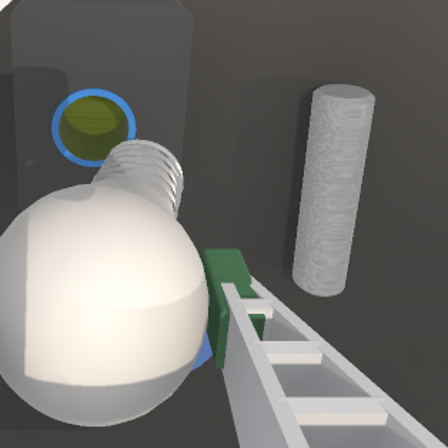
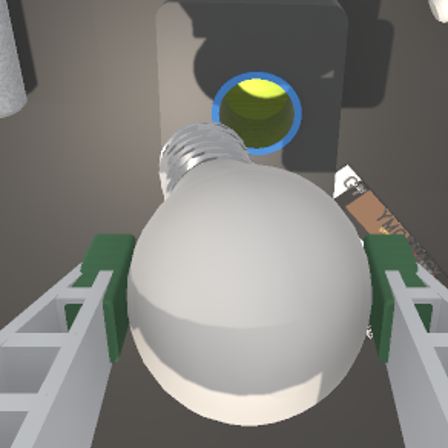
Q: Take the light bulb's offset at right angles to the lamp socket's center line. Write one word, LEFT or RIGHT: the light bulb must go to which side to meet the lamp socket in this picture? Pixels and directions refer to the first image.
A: LEFT

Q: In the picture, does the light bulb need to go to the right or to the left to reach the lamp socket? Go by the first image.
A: It needs to go to the left.

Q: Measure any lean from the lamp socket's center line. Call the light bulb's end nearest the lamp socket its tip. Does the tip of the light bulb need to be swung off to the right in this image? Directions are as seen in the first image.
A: No.

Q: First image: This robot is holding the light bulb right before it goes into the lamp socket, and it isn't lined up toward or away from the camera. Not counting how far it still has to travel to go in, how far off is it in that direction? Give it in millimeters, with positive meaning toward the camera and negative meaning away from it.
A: -2.1 mm
